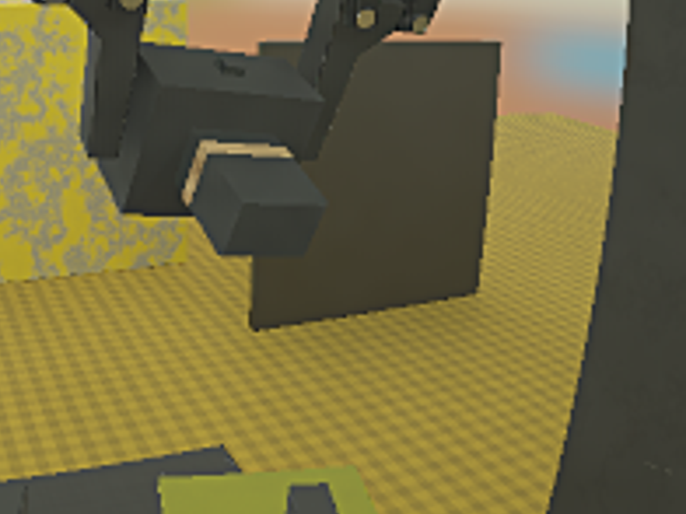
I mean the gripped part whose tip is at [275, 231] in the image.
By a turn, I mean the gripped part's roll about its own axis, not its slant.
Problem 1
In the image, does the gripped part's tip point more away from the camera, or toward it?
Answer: toward
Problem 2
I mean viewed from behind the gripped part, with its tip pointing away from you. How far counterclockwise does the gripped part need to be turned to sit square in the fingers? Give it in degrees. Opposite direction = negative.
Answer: -5
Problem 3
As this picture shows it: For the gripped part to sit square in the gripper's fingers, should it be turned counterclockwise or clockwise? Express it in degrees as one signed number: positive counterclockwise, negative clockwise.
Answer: 5
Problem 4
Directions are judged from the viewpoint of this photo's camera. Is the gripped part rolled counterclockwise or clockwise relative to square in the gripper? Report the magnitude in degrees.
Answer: clockwise, 5°
